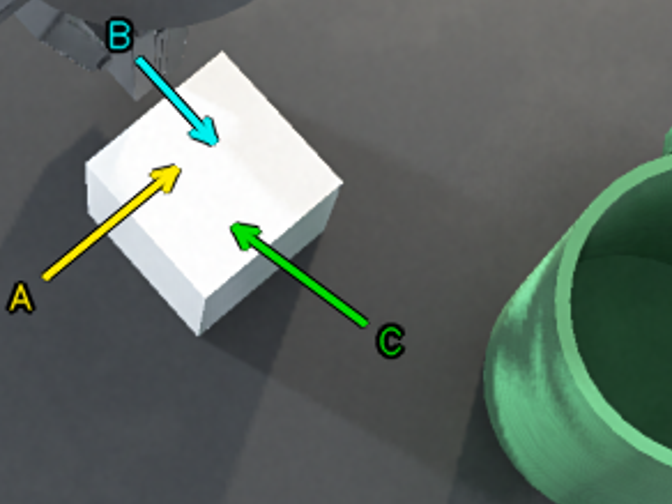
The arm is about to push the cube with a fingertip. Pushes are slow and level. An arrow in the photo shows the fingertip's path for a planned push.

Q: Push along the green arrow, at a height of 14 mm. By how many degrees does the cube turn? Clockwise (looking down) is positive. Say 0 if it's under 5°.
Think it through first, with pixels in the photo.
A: The push goes from [363, 323] to [236, 228].
In the photo, it goes mostly left.
The center of mass is at [209, 198]. Projected to the push's height, it's at [208, 207].
The push's line passes through the center of mass.
Pushing left, through the center of mass, slides it with almost no turn.
Answer: 0
